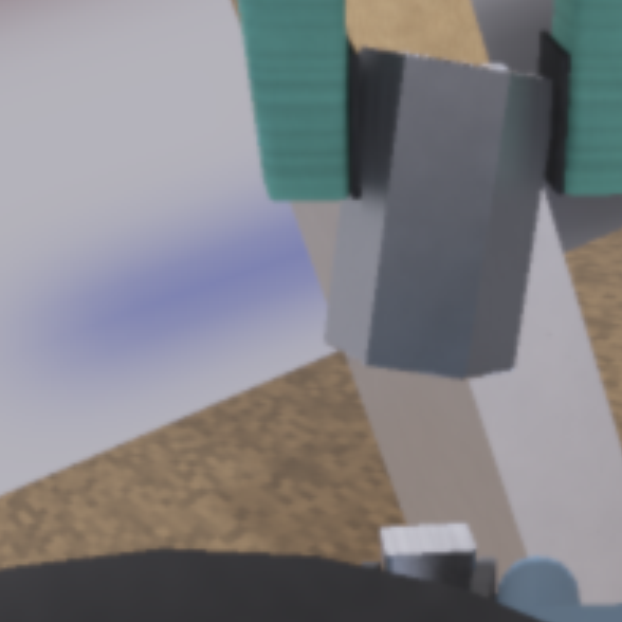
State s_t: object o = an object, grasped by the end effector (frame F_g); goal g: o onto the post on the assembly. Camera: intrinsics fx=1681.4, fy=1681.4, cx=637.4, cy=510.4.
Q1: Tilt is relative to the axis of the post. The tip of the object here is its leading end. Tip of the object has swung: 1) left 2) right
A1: 1
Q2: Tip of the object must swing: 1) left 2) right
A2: 2
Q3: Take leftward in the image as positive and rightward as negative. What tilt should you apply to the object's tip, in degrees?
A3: -9°
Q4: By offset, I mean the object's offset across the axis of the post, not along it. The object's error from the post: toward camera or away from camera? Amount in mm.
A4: Toward camera, 2.9 mm.
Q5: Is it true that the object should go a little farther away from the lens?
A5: Yes
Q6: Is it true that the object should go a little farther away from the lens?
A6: Yes
